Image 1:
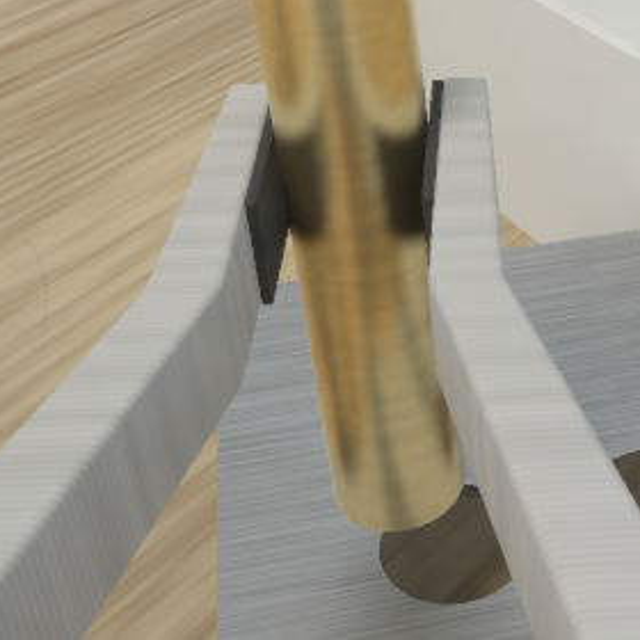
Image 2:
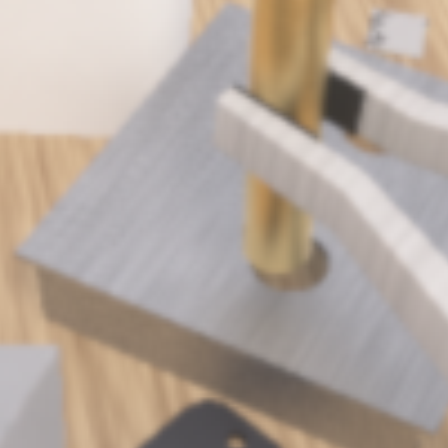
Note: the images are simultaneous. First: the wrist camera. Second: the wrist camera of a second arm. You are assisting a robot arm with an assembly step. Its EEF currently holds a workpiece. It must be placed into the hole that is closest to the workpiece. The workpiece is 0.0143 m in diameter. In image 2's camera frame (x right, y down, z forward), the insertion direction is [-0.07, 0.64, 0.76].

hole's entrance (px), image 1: [455, 541]
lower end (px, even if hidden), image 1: [401, 493]
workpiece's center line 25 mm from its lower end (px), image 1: [377, 317]
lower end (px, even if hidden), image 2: [276, 252]
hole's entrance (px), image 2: [290, 261]
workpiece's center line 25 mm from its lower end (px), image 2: [281, 171]
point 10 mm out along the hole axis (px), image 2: [293, 230]
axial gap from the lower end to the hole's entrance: 7.8 mm
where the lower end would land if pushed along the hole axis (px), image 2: [274, 276]
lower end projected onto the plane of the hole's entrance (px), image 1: [406, 543]

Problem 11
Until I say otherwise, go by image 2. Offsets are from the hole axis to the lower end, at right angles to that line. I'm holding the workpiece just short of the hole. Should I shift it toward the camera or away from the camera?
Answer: I should shift it away from the camera.

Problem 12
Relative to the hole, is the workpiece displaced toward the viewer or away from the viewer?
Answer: Toward the viewer

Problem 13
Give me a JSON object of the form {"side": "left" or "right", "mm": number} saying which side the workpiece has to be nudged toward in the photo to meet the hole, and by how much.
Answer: {"side": "right", "mm": 3.1}

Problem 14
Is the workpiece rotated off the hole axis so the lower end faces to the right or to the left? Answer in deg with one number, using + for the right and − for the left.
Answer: 0

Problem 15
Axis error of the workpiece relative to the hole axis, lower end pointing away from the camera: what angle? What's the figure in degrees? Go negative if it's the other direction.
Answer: 2

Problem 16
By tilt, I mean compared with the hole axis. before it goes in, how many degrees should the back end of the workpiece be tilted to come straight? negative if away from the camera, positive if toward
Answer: -2°

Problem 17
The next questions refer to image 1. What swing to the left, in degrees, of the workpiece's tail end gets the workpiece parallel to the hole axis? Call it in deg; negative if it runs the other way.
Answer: -1

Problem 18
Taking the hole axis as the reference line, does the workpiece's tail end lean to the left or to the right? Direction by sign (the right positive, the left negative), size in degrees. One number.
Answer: -1
